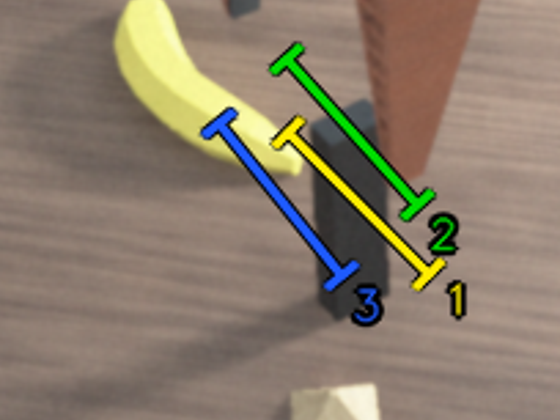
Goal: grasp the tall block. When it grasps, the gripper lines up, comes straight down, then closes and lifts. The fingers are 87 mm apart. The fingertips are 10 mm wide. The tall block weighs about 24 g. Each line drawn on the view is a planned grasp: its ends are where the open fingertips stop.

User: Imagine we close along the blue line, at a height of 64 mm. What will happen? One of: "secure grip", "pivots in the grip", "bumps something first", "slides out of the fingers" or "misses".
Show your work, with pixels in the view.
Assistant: Open fingertips: [219, 123] and [341, 275]
Way in: clear.
Between the pads: nothing. They close 10 mm to the side of it.
Answer: misses
